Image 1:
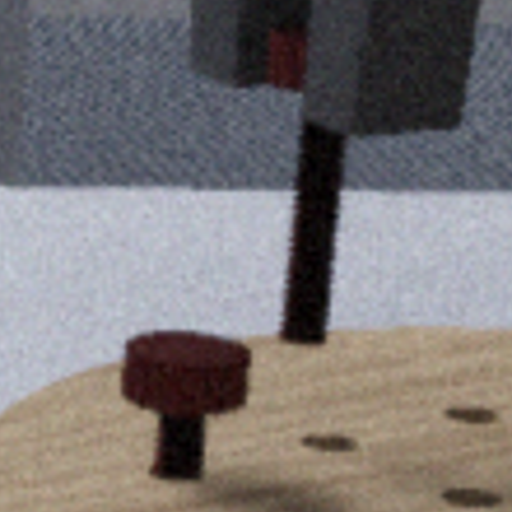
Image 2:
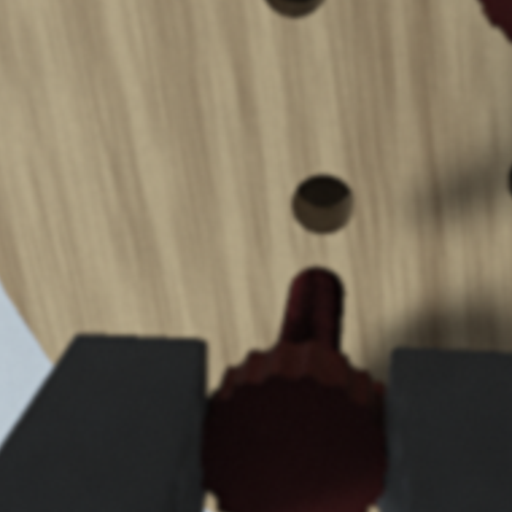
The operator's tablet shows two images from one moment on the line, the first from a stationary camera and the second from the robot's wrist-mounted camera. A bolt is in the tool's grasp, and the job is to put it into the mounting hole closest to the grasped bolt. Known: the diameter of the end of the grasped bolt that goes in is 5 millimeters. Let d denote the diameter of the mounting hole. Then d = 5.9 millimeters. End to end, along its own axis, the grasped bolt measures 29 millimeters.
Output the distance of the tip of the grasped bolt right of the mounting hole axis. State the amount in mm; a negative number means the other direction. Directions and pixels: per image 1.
-3.5
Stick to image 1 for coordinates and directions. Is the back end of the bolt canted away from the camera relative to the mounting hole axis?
Yes
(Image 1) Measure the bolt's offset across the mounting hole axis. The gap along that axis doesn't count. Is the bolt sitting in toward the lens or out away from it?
in
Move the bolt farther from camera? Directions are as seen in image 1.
Yes
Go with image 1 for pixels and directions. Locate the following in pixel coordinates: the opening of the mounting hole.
(329, 443)
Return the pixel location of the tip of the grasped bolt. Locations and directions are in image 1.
(302, 341)
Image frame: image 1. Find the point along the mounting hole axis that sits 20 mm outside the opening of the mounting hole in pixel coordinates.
(348, 243)
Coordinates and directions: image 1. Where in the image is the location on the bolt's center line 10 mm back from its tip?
(313, 238)
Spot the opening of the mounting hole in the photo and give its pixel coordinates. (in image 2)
(323, 204)
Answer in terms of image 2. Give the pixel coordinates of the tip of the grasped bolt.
(317, 292)
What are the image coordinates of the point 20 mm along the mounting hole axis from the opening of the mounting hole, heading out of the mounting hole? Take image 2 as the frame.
(320, 291)
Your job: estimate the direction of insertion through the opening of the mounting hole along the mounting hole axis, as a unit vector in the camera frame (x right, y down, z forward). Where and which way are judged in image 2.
[0.04, -0.44, 0.90]
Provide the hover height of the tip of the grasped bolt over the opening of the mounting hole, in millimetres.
10.6
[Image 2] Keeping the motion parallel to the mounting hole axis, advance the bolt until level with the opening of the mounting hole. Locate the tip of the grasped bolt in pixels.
(318, 247)
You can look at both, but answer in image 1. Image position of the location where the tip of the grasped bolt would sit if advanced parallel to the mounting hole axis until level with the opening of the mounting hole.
(292, 446)
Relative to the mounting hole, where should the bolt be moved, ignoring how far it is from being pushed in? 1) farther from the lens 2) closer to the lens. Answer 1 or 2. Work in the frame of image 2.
2
